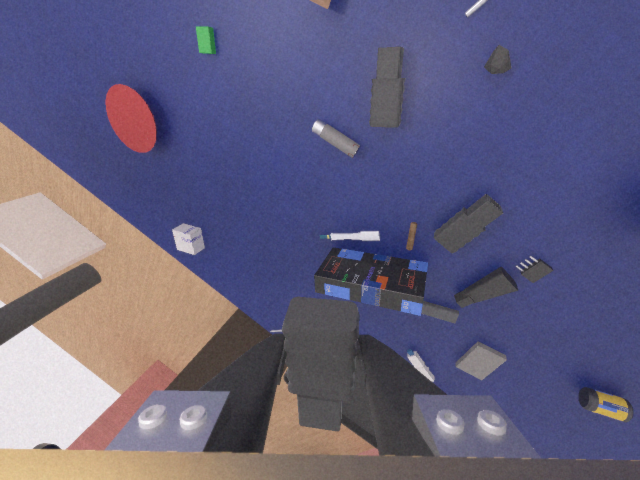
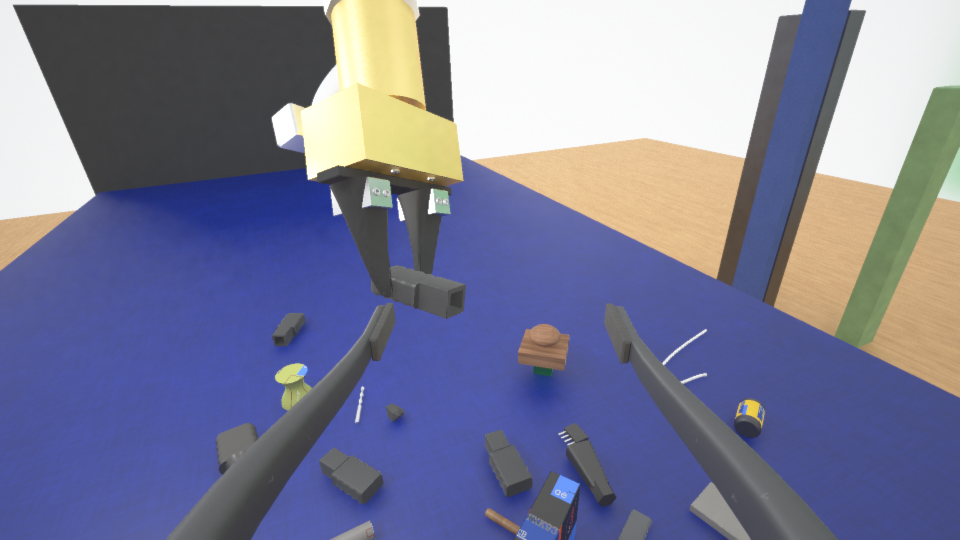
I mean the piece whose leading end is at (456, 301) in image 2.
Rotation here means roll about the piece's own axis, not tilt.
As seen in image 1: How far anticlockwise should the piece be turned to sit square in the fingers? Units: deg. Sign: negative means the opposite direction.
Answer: 7.4
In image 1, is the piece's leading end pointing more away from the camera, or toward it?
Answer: Away
